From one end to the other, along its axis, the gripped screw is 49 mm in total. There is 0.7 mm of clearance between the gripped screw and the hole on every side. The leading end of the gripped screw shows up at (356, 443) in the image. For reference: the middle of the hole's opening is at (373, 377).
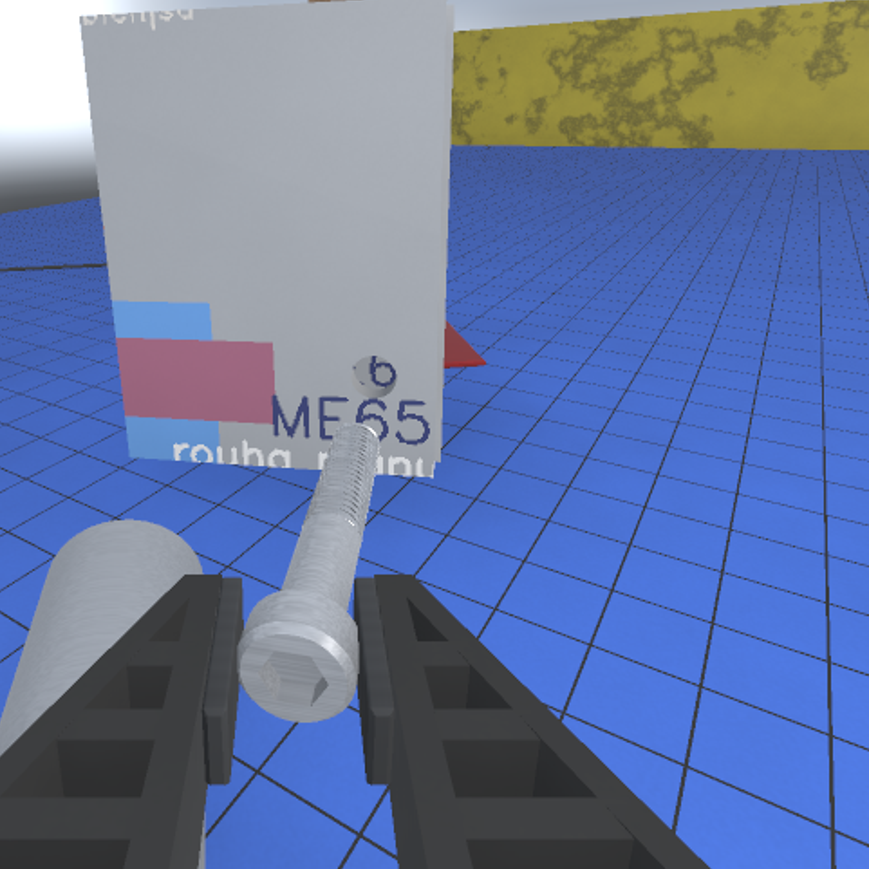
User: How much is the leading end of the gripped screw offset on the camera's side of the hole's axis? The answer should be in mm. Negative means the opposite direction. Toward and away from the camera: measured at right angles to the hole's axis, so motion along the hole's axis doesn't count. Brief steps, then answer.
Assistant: Tip at (356, 443), hole at (373, 377)
Gap along the axis ≈ 34.6 mm
Pushed straight in, it lands at (374, 365)
Its miss has a component of 11.6 px toward the camera
Scale that way ≈ 4.46 px/mm
Offset = 11.6 / 4.46 = 2.6 mm
So: 2.6
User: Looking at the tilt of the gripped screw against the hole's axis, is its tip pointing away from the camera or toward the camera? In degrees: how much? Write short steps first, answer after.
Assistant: If it were straight, the gripped screw would be seen about 28° from end-on
It's seen about 29° from end-on
Its back end leans 29 - 28 = 1° away from the camera, so its tip points toward the camera
So: toward, 1°
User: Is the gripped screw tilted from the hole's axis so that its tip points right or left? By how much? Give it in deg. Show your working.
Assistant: Tip at (356, 443)
30 mm back along its center line: (325, 559)
If it were straight, that would be at (329, 557)
The difference has a component of 3.7 px left
At about 8.22 px/mm, that's 3.7 / 8.22 = 0.5 mm
Its back end leans asin(0.5 / 30) = 1° that way, so its tip points right
So: right, 1°
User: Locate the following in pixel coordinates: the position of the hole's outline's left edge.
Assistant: (351, 371)
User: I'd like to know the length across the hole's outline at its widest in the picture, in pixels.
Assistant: 46 px
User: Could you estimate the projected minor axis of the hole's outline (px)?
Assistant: 42 px
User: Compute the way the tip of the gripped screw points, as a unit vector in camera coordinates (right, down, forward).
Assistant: [0.20, -0.31, 0.93]
